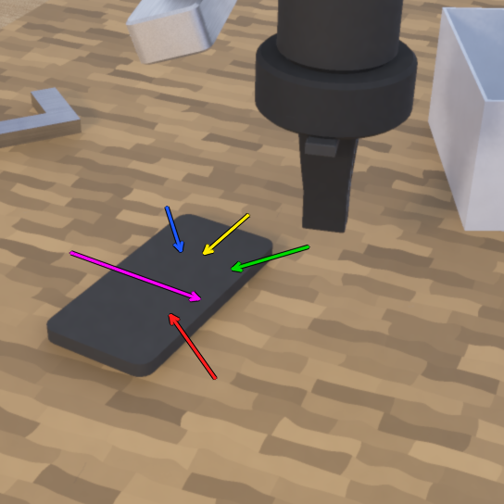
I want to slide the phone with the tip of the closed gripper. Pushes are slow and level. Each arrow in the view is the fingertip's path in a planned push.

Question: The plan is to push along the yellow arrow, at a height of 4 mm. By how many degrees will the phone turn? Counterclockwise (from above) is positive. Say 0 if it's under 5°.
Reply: 0
